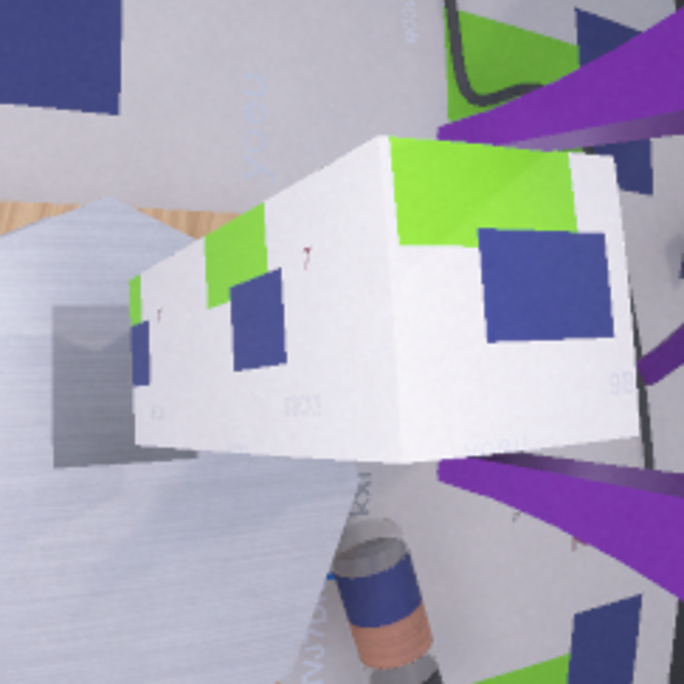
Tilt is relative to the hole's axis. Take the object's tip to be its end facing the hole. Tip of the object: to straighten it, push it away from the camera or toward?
Toward

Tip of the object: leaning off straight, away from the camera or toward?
Away

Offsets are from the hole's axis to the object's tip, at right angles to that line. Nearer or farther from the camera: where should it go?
nearer

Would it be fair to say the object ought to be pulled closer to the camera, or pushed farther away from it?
pulled

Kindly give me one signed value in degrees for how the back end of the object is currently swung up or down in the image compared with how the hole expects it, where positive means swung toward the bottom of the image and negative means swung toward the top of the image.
-5°

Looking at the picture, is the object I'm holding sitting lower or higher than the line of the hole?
higher

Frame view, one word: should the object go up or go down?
down

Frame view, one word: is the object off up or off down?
up
